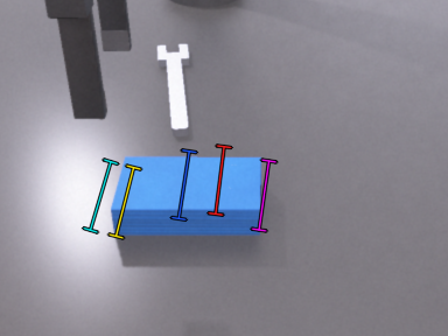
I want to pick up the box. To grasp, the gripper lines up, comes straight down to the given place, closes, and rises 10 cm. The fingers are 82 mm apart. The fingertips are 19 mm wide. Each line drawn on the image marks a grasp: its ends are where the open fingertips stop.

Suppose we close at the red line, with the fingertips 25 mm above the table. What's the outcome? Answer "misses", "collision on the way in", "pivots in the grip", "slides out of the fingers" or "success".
misses
